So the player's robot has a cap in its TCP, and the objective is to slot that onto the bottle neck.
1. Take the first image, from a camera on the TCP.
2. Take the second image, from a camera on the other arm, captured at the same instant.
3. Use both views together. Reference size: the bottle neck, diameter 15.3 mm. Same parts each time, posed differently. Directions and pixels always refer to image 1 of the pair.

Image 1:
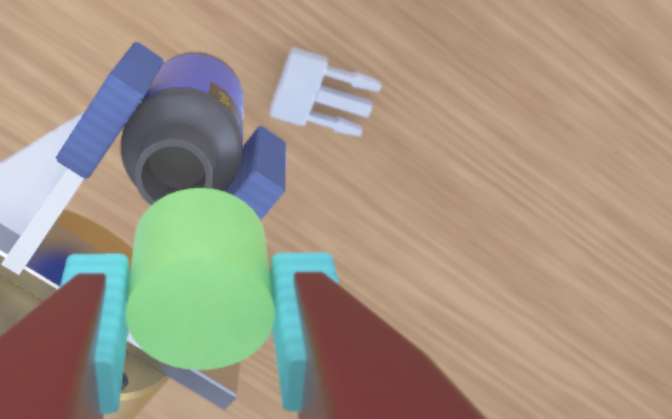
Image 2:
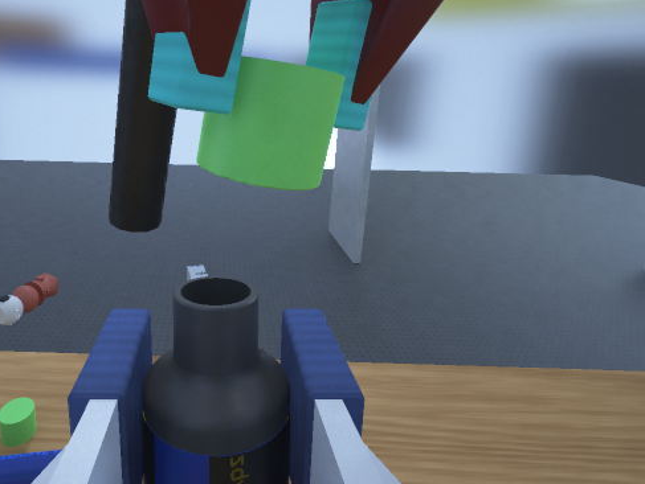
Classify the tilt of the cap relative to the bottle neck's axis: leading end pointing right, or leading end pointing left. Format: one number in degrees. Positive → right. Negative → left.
-6
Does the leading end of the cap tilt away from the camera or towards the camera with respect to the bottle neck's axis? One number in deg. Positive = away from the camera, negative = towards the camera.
-11
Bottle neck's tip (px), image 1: (173, 177)

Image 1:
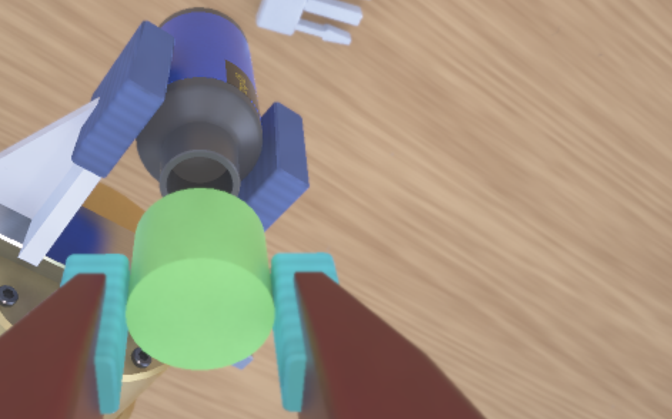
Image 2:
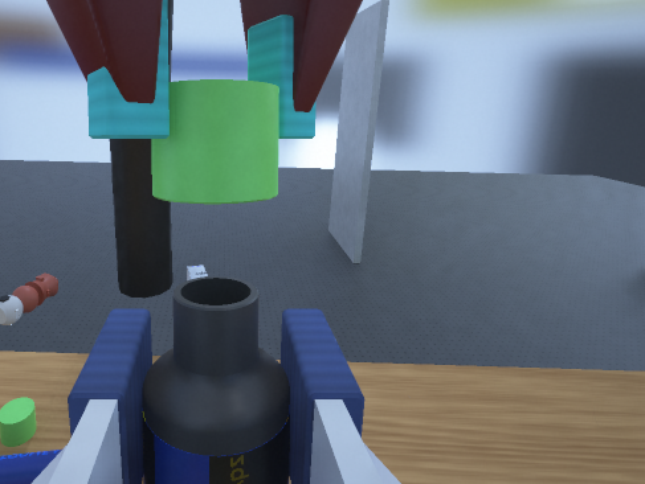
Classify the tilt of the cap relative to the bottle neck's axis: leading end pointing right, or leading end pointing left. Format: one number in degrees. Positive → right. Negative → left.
0
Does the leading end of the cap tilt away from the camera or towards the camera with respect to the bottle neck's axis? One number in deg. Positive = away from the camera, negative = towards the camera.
0
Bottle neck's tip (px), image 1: (199, 185)

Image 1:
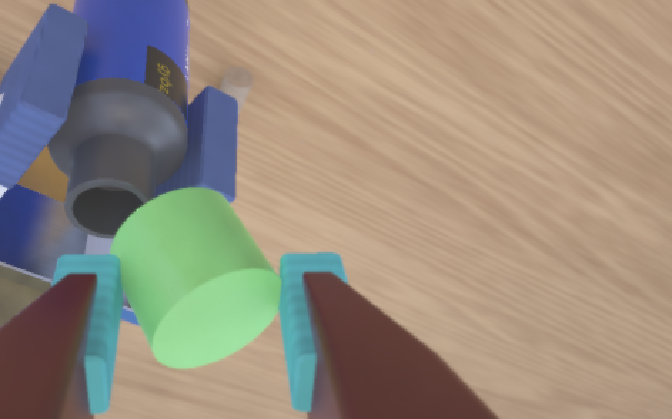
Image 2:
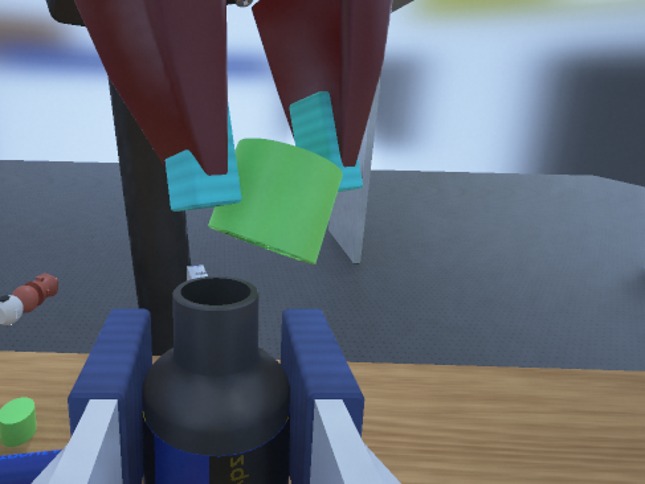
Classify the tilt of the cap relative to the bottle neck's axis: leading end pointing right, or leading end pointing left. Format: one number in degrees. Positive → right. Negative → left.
-24
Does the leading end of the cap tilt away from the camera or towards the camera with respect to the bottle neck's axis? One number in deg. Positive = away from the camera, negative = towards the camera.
3
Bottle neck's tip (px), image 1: (109, 211)

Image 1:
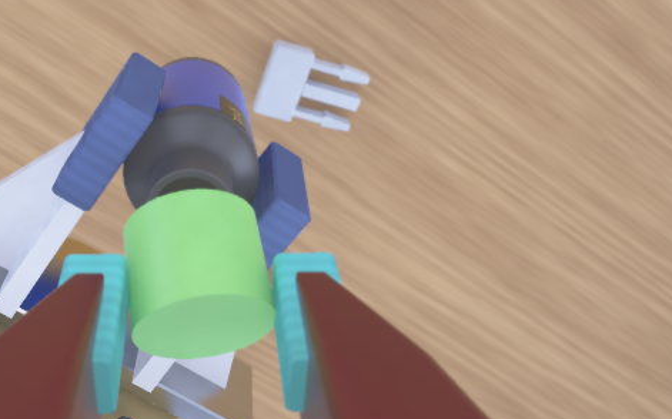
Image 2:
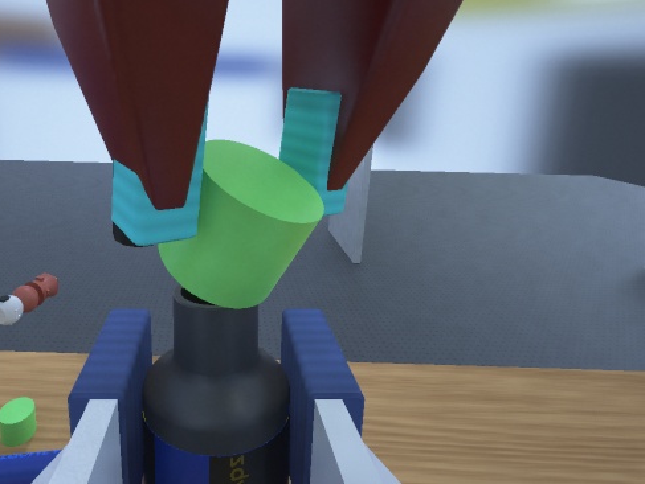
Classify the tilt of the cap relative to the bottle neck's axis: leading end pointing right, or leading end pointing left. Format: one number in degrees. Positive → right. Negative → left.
-8
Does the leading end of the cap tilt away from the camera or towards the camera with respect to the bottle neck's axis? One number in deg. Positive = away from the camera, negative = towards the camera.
-32
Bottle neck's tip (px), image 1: (190, 211)
